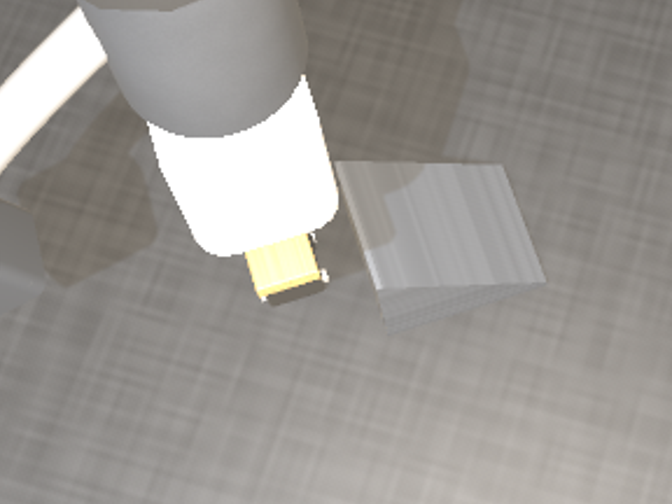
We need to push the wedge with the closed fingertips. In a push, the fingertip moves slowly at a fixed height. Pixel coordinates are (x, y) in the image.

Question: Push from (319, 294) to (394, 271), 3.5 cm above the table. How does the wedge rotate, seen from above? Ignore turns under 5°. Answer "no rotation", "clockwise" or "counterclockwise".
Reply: counterclockwise
